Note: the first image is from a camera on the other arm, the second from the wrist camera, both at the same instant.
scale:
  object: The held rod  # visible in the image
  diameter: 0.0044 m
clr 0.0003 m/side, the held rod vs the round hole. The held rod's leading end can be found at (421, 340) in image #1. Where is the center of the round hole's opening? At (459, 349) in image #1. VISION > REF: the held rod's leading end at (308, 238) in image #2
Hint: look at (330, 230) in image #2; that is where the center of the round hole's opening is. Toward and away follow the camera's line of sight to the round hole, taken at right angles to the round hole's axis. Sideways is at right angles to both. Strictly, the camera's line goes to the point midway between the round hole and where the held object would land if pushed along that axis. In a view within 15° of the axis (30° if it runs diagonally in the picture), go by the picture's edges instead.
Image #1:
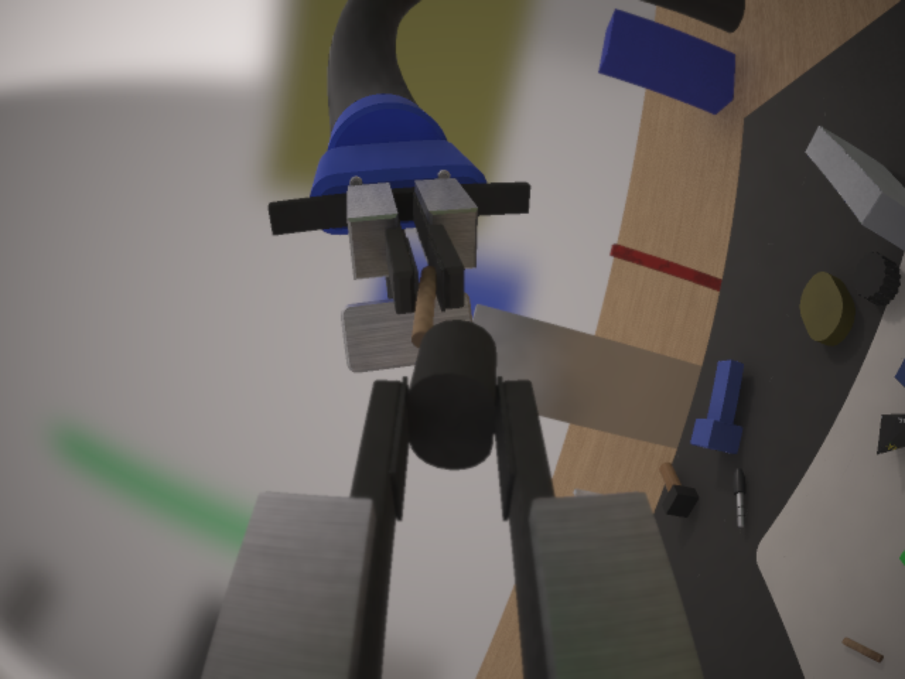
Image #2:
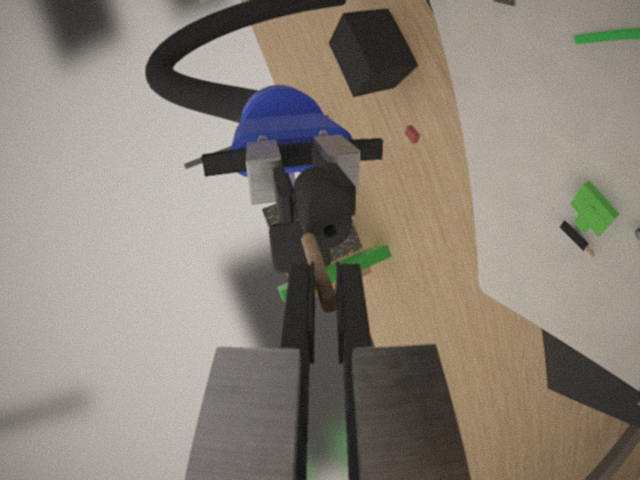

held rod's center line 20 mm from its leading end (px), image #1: (426, 294)
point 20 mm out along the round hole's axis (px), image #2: (351, 263)
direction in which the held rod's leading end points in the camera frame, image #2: [-0.20, -0.53, 0.82]
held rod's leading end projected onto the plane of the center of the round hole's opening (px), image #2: (306, 236)
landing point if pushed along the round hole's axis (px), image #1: (420, 345)
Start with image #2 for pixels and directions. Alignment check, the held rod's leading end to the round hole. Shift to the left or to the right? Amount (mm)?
8 mm right
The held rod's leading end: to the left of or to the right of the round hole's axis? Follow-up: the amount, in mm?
8 mm left
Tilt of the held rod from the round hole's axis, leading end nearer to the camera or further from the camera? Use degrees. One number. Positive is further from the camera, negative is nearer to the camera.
0
